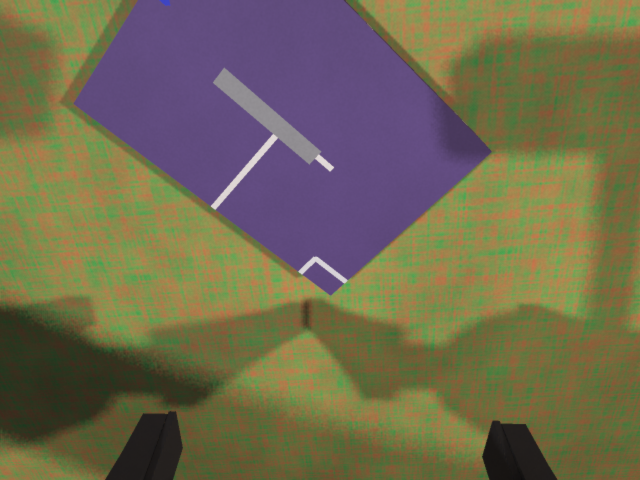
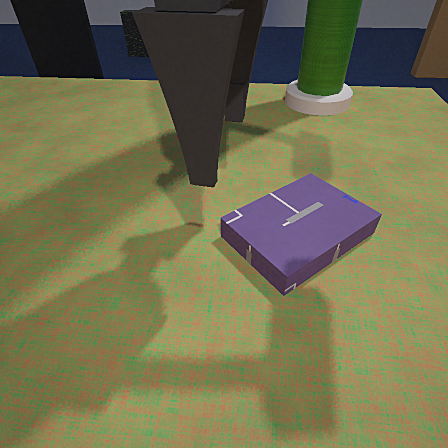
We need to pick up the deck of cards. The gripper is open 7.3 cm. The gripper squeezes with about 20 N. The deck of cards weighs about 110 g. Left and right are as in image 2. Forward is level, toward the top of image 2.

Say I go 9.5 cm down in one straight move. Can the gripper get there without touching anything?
No.
